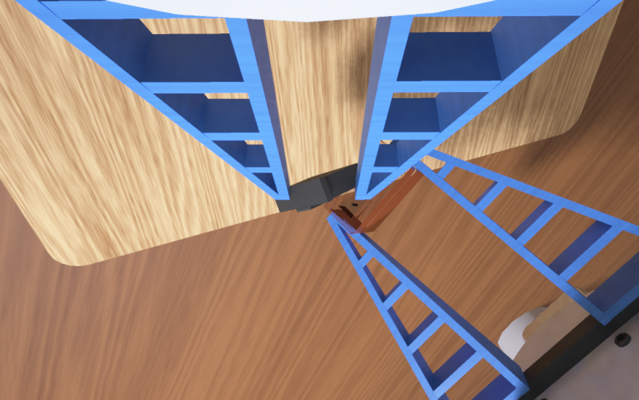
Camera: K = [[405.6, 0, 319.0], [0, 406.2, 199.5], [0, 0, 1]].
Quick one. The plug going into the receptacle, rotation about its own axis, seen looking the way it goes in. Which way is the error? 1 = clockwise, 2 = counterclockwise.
1

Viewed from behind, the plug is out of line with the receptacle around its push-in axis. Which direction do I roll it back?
Counterclockwise

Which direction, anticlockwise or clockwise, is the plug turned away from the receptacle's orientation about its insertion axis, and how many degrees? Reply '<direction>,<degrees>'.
clockwise,36.3

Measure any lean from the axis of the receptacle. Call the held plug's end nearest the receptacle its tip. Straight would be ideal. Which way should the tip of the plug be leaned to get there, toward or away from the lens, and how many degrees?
Away from the lens, 18.8°

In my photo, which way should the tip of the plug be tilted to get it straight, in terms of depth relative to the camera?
Away from the camera

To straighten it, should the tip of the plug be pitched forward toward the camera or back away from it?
The tip should be pitched back away from the camera.

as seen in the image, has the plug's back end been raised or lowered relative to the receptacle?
it's been lowered.

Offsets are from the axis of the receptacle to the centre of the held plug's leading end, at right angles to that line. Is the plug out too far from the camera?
Yes

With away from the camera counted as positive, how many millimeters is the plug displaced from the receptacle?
4.7 mm

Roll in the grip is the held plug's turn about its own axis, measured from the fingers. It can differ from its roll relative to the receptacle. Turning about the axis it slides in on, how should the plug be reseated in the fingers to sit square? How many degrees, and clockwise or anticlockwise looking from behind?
29.0 degrees clockwise
